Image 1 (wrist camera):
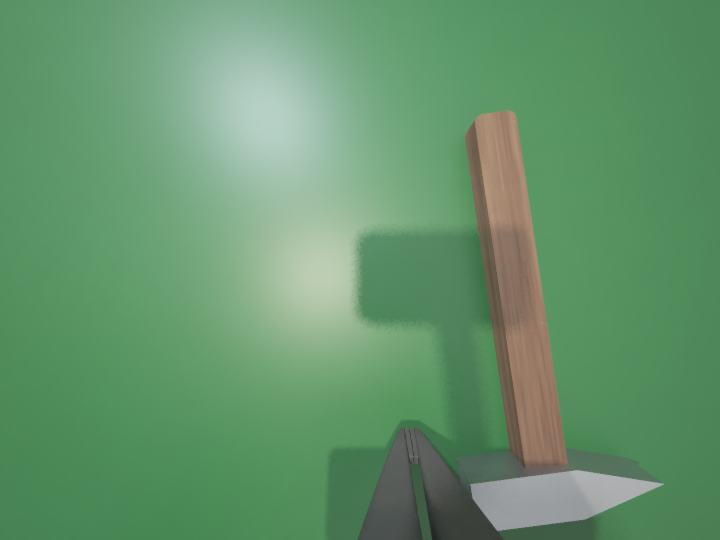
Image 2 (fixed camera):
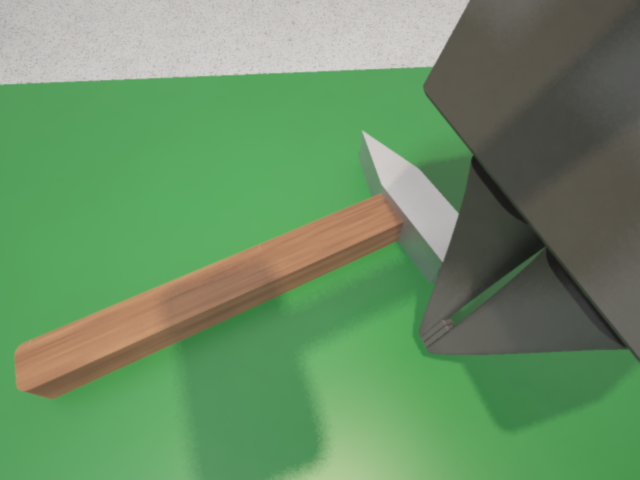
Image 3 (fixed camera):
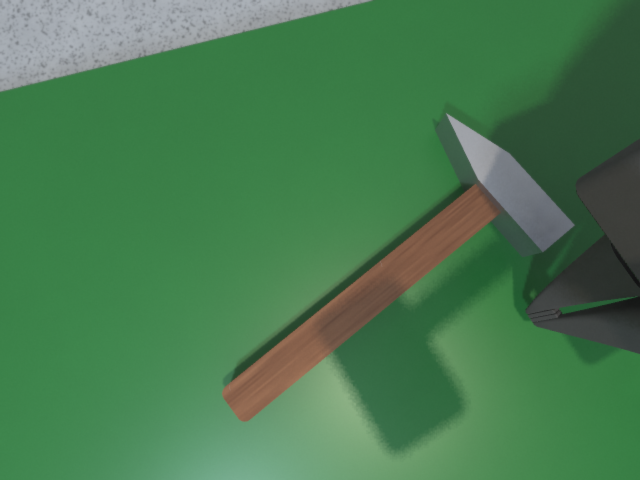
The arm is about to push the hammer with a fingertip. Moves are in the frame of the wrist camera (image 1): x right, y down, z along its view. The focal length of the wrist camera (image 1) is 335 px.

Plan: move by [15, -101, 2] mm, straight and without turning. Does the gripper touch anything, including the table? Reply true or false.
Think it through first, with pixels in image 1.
Path of the gripper's tip: [408, 430] to [441, 214]
Height above the table: 10 mm to 10 mm
Nothing is in the way.
Answer: false
